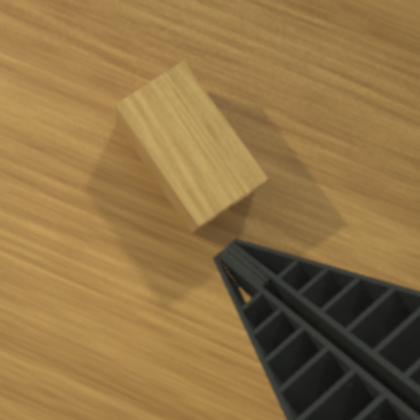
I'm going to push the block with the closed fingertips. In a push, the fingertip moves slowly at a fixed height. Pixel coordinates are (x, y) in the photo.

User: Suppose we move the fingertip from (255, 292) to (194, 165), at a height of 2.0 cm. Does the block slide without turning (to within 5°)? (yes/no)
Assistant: yes
